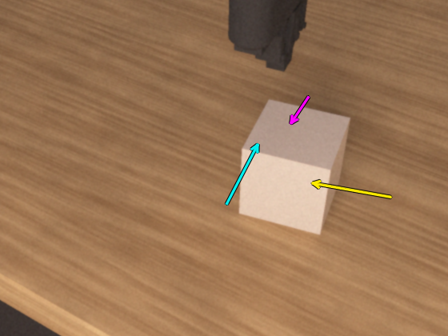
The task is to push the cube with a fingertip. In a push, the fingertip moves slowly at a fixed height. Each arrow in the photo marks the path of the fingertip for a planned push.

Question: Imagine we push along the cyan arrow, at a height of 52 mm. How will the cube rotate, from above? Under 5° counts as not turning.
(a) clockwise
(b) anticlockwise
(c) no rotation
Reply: a
